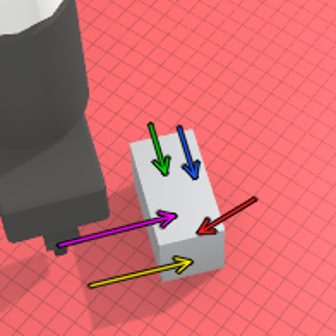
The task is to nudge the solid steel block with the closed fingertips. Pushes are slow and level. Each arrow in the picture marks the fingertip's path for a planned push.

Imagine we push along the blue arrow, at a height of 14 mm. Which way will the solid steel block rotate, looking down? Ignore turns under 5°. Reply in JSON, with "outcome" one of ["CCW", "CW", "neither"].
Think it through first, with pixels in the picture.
The push goes from (179, 127) to (195, 177).
In the picture, it goes mostly down.
The center of mass is at (177, 205). Projected to the push's height, it's at (177, 211).
The push's line passes right of the center of mass.
Pushing down, right of the center of mass, turns it clockwise.
Answer: {"outcome": "CW"}
